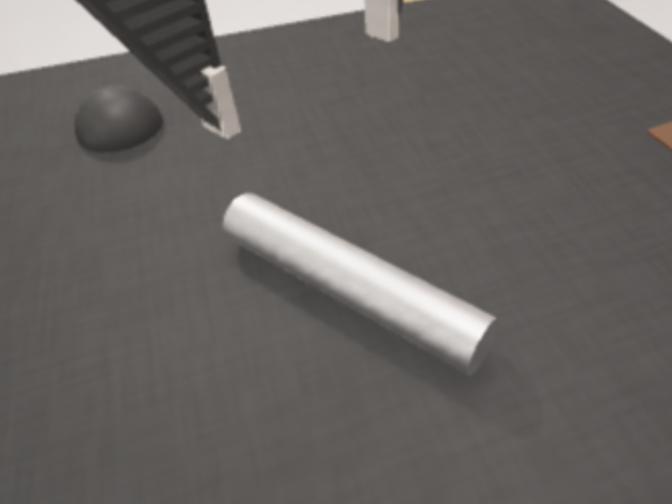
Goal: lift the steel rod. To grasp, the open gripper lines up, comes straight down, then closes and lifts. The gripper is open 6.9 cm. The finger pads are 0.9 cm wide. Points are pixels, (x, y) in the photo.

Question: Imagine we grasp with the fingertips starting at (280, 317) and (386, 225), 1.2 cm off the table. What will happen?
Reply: It's held firmly, and lifts cleanly.
